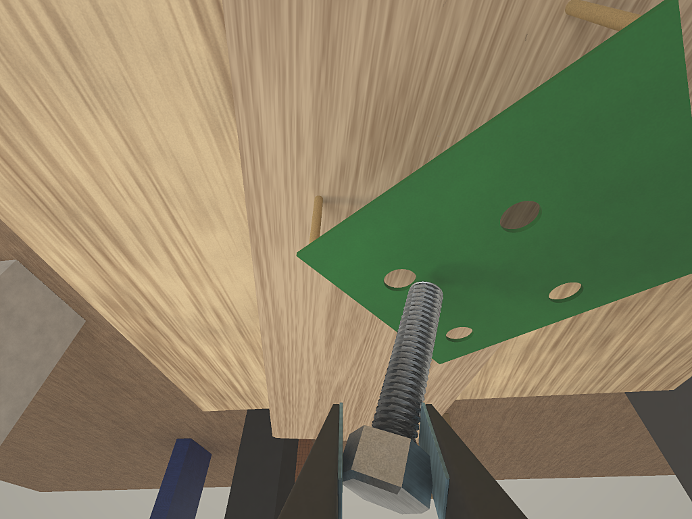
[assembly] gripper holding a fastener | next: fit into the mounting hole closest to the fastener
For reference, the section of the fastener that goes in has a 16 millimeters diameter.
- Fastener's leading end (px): (426, 292)
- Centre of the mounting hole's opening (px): (400, 280)
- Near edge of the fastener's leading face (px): (424, 281)
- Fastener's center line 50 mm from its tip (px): (403, 391)
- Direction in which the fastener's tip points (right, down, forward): [0.33, -0.66, 0.67]
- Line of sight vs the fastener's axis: 48 degrees
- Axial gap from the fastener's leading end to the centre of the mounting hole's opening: 13 mm
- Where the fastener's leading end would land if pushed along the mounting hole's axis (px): (421, 272)
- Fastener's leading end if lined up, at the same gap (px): (403, 300)

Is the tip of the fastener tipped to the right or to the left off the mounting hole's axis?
Right

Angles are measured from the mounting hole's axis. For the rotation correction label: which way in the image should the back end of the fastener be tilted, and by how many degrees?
Right, 19°

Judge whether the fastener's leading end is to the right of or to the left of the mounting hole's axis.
Right

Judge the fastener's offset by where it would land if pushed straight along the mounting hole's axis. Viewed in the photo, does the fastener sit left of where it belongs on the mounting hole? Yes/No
No

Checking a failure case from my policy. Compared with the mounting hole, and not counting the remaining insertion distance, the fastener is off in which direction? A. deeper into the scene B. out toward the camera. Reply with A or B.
B
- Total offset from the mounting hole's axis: 12 mm
